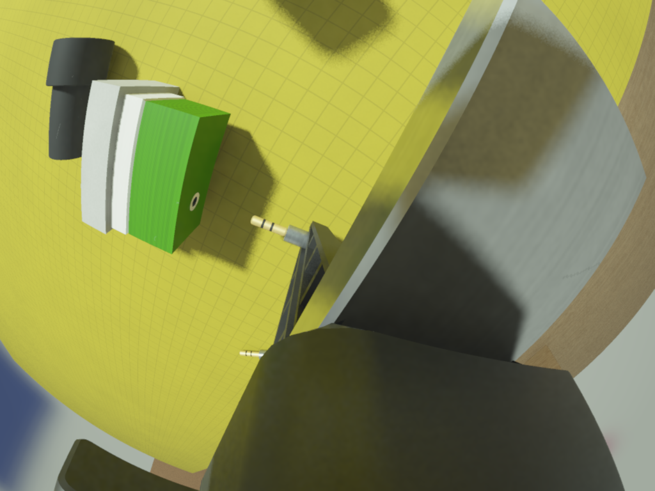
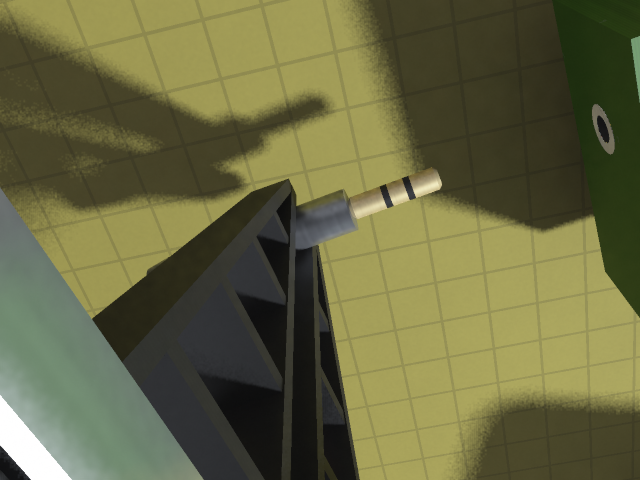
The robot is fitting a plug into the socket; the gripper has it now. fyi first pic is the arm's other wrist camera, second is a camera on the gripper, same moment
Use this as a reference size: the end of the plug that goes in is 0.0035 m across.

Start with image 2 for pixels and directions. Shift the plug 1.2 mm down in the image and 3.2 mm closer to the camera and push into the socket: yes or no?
Yes. It's already straight, so go ahead.
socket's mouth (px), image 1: (194, 201)
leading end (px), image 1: (251, 219)
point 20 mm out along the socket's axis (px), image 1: (242, 221)
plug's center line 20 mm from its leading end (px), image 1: (301, 238)
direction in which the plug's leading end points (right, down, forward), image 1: [-0.92, -0.35, -0.19]
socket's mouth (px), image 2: (603, 129)
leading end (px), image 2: (439, 177)
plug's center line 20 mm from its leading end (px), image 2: (313, 222)
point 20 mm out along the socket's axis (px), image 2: (461, 178)
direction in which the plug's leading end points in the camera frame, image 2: [0.93, -0.33, -0.17]
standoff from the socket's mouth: 22.8 mm
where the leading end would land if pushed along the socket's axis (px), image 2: (594, 123)
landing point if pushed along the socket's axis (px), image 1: (198, 197)
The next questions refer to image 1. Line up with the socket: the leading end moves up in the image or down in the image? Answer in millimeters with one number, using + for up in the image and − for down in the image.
-2.0
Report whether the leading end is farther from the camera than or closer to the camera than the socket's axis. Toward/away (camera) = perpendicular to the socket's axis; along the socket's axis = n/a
farther
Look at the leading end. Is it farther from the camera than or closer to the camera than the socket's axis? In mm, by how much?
farther, 2.9 mm
